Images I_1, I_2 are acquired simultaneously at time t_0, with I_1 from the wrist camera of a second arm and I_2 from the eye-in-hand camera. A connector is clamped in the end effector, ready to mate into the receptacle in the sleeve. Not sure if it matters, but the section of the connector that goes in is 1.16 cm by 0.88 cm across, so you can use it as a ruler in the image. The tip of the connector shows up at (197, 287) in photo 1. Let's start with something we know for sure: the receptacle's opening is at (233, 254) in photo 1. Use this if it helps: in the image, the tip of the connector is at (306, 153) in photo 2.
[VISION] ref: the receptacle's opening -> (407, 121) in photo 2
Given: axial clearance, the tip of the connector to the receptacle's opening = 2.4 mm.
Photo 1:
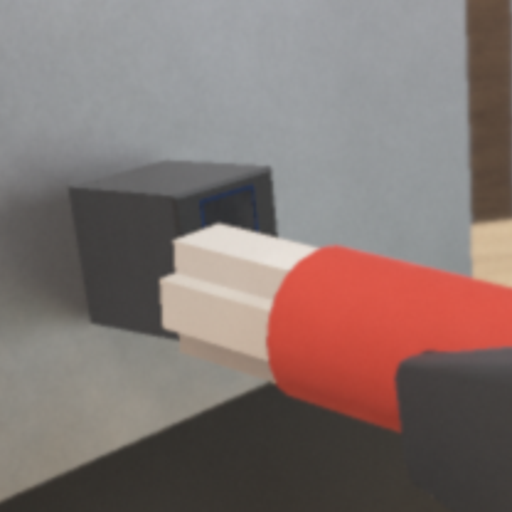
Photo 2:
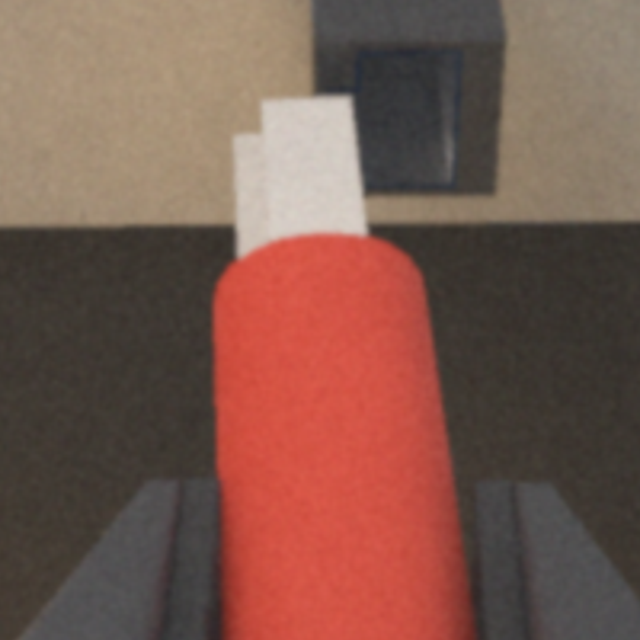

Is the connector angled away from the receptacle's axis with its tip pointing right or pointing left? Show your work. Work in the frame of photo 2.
Tip at (306, 153)
30 mm back along its center line: (334, 473)
If it were straight, that would be at (307, 434)
The difference has a component of 23.6 px right
At about 15.88 px/mm, that's 23.6 / 15.88 = 1.5 mm
Its rear end leans asin(1.5 / 30) = 3° that way, so its tip points left
So: Left

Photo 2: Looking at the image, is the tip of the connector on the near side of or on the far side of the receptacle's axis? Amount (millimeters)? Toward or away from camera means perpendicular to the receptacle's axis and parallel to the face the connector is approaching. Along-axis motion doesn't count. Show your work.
Photo 2: tip at (306, 153), receptacle at (407, 121)
Photo 1: tip at (197, 287), receptacle at (233, 254)
Let g be the gap along the axis, d the offset away from photo 2's camera, and s the offset to the right in photo 2
s ≈ -7.9 mm
In photo 2 it looks 1.8 mm out along the axis: 0.57 g + 0.82 d + 0.04 s = 1.8
In photo 1 it looks 3.7 mm across the axis (down is positive): 0.93 d - 0.36 s = 3.7
Solving: g = 2.4 mm, d = 0.9 mm
So: 0.9 mm to the far side

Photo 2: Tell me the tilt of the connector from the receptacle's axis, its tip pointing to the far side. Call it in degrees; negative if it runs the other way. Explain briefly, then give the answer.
If it were straight, the connector would be seen about 36° from end-on
It's seen about 43° from end-on
Its rear end leans 43 - 36 = 7° to the far side, so its tip points to the near side
So: -7

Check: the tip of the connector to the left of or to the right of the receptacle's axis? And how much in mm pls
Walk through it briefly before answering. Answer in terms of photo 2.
Tip at (306, 153), receptacle at (407, 121)
Gap along the axis ≈ 2.4 mm
Pushed straight in, it lands at (306, 136)
Its miss has a component of 101.4 px left
Scale that way ≈ 12.86 px/mm
Offset = 101.4 / 12.86 = 7.9 mm
So: 7.9 mm left

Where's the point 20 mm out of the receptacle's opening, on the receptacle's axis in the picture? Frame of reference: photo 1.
(379, 272)

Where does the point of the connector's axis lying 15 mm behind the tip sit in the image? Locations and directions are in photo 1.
(312, 320)

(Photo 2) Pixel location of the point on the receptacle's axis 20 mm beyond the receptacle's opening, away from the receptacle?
(422, 288)

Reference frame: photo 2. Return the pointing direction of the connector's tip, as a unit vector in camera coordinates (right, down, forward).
[-0.07, -0.65, 0.76]

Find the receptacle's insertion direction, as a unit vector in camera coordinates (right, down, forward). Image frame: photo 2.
[-0.01, -0.56, 0.83]

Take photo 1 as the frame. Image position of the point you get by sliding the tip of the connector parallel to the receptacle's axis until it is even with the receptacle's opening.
(181, 285)

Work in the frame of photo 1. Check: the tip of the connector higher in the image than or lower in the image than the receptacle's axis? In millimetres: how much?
3.9 mm lower

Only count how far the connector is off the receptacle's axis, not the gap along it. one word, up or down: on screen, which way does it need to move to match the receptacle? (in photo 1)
up
